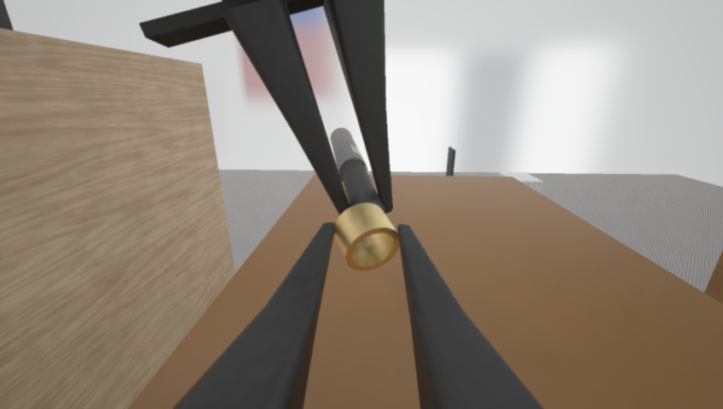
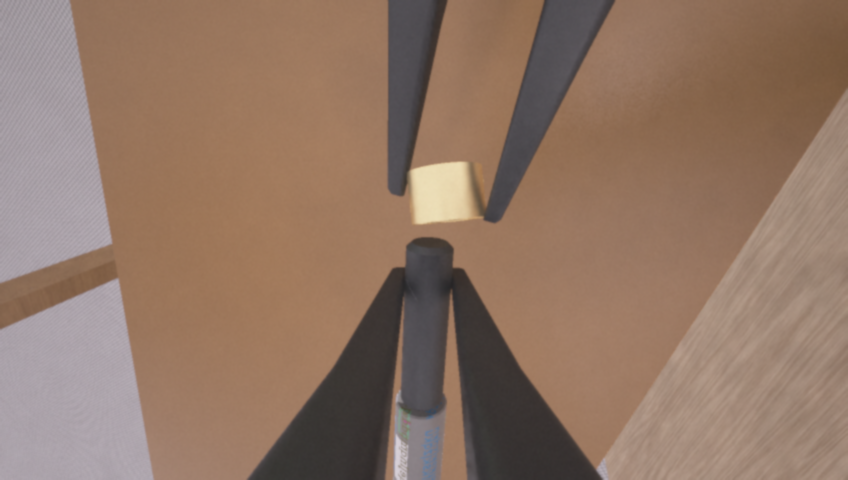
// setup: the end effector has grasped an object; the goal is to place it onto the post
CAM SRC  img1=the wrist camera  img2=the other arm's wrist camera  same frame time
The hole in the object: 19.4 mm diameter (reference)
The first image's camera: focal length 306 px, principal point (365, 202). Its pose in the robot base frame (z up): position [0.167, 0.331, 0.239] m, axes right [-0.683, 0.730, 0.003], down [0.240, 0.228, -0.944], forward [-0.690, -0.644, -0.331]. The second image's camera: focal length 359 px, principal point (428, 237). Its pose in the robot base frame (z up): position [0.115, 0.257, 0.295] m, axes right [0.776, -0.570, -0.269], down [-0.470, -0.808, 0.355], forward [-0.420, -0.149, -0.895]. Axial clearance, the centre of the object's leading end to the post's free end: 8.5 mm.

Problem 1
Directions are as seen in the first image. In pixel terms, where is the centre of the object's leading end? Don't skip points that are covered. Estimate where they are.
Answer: (359, 224)
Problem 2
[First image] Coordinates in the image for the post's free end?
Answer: (369, 216)
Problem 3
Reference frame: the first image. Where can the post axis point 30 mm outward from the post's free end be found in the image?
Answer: (382, 250)
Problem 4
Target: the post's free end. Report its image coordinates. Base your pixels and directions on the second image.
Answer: (430, 242)
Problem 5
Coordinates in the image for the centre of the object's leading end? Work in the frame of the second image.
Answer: (449, 221)
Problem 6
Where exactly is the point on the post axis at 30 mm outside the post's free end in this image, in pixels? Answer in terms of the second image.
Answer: (435, 155)
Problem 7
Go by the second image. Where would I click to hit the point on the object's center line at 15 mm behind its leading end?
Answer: (444, 177)
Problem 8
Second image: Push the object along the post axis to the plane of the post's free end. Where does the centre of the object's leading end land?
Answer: (447, 245)
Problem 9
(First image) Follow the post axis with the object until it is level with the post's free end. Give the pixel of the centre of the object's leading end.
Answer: (357, 216)
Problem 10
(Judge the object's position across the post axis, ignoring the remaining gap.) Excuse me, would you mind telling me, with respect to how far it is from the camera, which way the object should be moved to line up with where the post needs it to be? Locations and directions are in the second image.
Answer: Farther from the camera
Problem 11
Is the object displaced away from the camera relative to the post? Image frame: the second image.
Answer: No
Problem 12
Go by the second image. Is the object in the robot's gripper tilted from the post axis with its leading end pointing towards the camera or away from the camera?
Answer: towards
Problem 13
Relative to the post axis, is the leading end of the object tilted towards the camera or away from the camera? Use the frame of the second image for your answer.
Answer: towards
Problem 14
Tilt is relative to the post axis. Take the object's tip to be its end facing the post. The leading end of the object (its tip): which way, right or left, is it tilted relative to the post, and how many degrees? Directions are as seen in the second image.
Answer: Right, 10°
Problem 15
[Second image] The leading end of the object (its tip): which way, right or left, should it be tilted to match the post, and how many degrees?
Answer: Left, 10°
